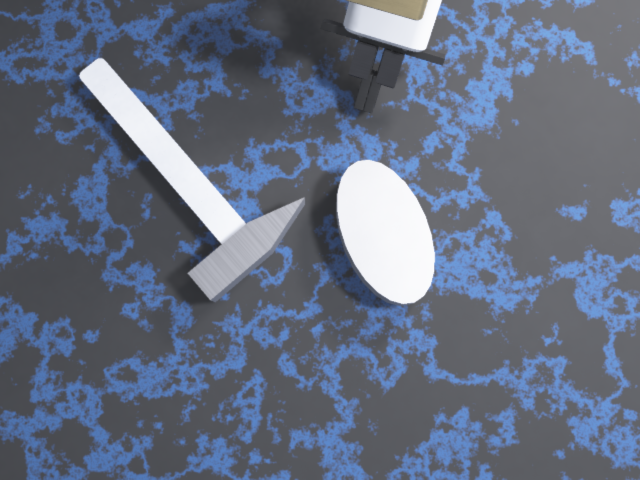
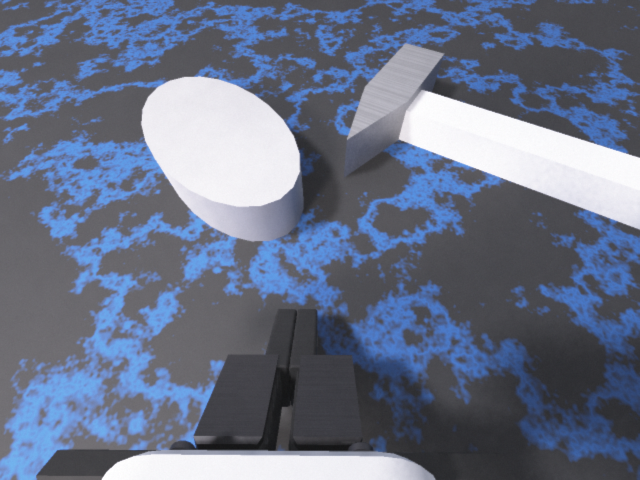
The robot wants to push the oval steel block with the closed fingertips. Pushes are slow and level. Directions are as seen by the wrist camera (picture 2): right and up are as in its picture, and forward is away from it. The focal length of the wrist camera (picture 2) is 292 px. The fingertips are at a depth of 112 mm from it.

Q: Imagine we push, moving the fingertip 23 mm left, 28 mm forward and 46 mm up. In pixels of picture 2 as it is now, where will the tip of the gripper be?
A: (254, 214)

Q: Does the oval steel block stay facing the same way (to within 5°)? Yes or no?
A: Yes
